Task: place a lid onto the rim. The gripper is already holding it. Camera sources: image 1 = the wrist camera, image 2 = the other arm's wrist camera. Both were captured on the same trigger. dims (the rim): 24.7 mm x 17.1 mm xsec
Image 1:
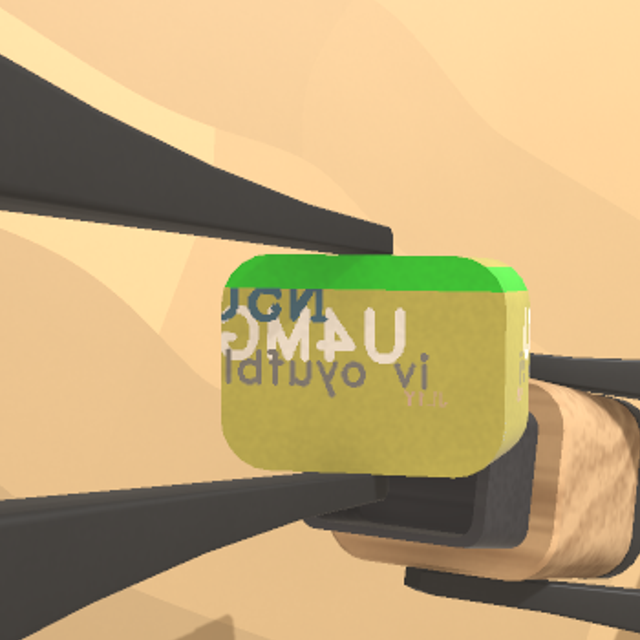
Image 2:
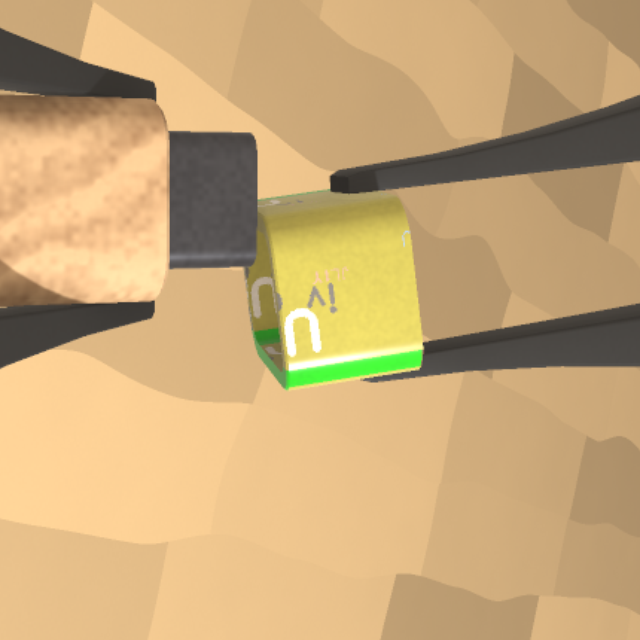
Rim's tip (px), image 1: (394, 465)
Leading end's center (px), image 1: (398, 356)
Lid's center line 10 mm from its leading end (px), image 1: (377, 361)
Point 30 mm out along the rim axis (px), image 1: (254, 450)
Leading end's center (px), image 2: (260, 291)
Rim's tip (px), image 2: (219, 198)
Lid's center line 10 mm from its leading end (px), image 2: (332, 280)
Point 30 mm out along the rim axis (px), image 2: (413, 198)
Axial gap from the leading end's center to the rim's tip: 5.2 mm
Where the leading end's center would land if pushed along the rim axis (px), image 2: (224, 292)
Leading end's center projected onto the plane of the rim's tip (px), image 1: (419, 361)
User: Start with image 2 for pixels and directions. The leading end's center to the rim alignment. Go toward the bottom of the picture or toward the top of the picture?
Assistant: Up
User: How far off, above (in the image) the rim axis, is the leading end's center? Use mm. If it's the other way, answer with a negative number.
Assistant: -12.5
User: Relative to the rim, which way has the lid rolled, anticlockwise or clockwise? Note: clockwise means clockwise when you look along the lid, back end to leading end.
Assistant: Anticlockwise
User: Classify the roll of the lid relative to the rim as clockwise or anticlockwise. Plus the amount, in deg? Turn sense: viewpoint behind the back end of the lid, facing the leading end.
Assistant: Anticlockwise, 3°
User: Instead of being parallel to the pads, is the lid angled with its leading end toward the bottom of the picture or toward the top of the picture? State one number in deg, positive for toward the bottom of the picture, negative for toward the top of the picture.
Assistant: 4
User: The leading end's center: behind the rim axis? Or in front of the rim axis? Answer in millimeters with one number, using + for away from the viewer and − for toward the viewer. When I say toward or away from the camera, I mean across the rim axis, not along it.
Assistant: -1.1
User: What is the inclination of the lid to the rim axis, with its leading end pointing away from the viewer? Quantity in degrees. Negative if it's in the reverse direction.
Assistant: 16
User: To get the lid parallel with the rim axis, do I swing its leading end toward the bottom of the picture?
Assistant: No
